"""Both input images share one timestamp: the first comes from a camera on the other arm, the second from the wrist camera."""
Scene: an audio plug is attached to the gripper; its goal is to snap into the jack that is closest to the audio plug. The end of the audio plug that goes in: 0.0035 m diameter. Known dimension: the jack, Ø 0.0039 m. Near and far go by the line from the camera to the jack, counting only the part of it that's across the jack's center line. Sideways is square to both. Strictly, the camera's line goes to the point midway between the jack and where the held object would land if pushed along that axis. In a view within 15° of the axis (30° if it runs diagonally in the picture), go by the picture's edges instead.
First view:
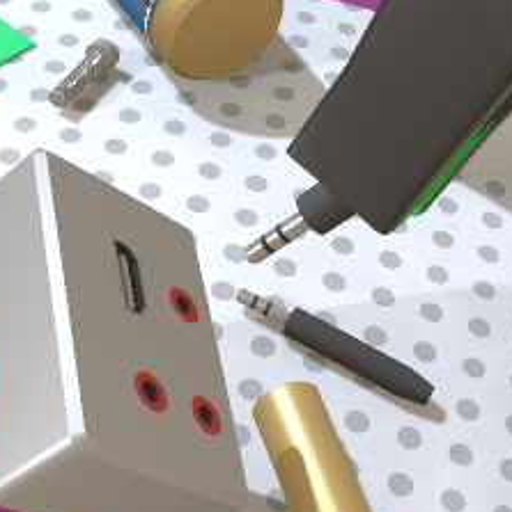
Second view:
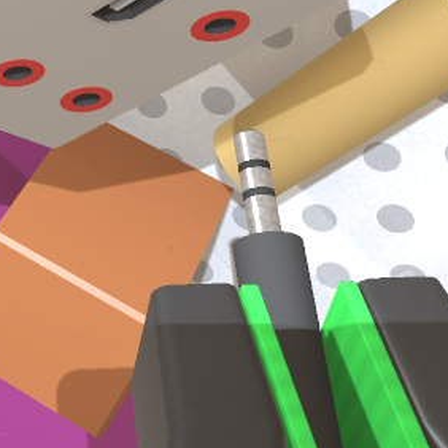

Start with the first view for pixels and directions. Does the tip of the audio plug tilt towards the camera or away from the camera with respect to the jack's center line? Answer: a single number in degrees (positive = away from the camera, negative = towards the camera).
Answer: 4
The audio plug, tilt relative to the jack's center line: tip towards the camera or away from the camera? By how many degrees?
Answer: Away, 4 degrees
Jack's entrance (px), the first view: (183, 305)
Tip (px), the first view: (249, 257)
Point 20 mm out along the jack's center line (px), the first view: (270, 247)
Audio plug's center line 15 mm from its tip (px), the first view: (316, 212)
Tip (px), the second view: (248, 133)
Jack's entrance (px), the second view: (220, 26)
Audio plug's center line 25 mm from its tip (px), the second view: (284, 339)
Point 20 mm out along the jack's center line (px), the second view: (255, 169)
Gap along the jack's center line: 15.6 mm
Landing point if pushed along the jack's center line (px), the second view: (220, 23)
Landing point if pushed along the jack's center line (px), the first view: (181, 302)
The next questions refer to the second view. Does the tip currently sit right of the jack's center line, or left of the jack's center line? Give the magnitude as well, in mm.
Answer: Right, 0.2 mm
